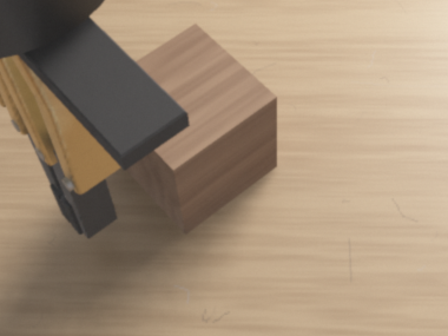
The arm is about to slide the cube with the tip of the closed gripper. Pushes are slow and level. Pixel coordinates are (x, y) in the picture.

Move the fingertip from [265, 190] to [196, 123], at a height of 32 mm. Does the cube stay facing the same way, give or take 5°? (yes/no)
yes
